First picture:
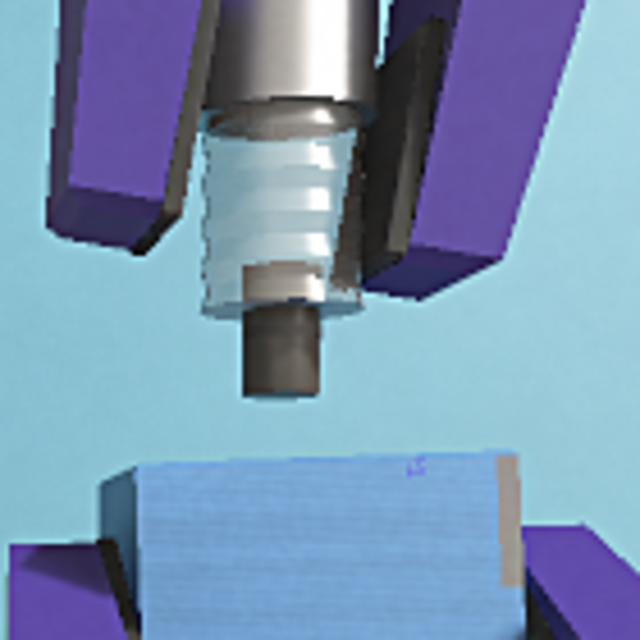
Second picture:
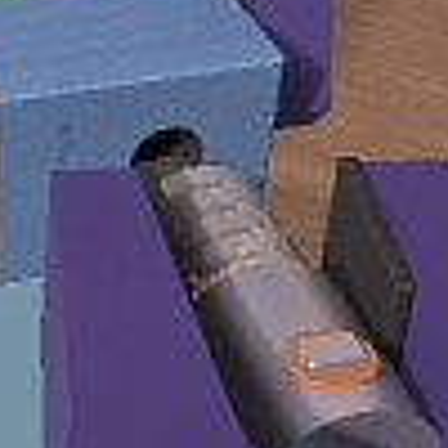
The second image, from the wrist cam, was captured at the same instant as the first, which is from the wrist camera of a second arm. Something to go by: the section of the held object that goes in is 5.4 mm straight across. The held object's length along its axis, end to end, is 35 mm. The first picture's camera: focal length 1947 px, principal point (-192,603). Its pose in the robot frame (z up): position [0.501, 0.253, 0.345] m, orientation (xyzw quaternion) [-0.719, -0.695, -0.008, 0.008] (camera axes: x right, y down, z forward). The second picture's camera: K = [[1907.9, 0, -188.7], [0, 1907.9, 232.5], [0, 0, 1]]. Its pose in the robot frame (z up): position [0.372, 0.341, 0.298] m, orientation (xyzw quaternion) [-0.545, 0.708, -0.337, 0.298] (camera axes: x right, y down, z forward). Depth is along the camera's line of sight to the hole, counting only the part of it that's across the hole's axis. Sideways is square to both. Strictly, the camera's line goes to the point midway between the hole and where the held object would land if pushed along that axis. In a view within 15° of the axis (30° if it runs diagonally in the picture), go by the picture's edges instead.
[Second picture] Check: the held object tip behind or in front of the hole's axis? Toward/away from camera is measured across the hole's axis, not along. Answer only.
In front
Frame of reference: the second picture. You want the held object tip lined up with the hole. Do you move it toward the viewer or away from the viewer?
Away
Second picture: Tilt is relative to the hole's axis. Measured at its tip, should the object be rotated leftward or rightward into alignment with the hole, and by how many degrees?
Leftward, 2°
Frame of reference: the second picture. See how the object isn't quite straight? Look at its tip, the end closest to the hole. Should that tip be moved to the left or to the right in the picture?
Left
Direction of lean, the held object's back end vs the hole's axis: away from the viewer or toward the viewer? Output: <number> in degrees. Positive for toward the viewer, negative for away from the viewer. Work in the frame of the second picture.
1
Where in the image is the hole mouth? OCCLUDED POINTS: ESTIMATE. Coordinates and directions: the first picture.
(250,467)
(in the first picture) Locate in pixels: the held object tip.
(280,395)
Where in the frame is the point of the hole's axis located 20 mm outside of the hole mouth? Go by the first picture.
(240,184)
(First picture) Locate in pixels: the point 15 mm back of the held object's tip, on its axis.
(282,180)
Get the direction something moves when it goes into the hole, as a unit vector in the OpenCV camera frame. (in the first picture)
[0.03, 1.00, 0.00]
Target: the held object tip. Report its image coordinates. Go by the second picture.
(167,182)
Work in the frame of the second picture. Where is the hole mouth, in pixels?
(166,160)
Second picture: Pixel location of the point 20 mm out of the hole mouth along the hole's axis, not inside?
(268,307)
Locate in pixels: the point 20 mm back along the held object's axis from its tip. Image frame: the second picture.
(262,338)
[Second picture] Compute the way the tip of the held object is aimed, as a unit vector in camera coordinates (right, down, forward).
[-0.19, -0.58, 0.80]
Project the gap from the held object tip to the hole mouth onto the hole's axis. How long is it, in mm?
5 mm
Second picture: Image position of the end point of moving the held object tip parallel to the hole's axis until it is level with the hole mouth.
(145,150)
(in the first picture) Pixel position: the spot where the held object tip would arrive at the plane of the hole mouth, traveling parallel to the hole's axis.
(283,465)
